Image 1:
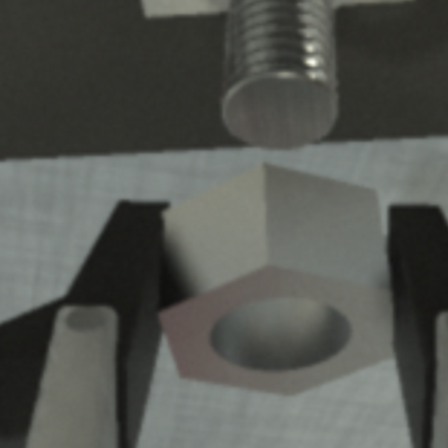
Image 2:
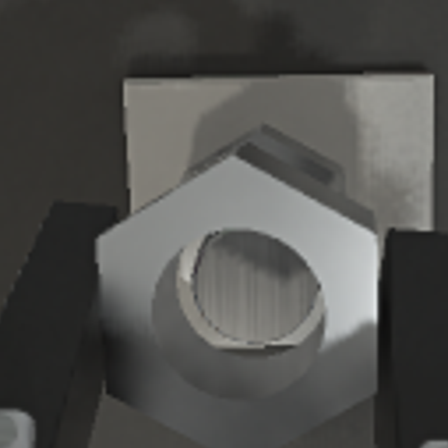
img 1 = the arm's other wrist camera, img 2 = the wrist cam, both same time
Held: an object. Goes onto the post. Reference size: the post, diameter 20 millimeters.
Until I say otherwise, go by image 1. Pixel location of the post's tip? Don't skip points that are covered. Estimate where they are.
(279, 114)

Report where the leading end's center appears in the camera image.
(275, 235)

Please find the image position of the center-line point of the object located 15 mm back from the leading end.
(280, 323)

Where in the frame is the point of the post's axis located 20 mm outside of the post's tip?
(277, 211)

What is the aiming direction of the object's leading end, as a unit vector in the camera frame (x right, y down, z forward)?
[-0.06, -0.67, 0.74]

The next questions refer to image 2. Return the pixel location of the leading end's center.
(253, 283)

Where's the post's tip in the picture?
(255, 285)

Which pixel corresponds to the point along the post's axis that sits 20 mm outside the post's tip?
(249, 324)

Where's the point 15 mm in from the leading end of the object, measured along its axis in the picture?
(240, 311)

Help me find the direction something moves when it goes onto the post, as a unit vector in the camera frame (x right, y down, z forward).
[-0.03, -0.24, 0.97]

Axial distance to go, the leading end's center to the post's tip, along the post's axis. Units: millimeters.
20.1 mm

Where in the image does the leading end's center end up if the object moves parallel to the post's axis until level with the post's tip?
(258, 248)

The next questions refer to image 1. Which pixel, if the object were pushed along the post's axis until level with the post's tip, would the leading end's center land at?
(277, 137)

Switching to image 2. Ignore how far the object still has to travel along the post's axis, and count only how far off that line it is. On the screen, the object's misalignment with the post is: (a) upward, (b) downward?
(a) upward

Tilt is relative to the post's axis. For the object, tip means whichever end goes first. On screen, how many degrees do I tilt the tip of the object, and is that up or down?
2°, up

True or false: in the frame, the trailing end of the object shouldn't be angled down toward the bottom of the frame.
False

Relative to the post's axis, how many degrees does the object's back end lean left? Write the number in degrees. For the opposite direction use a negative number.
3

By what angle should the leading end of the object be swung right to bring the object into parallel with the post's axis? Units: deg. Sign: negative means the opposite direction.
-3
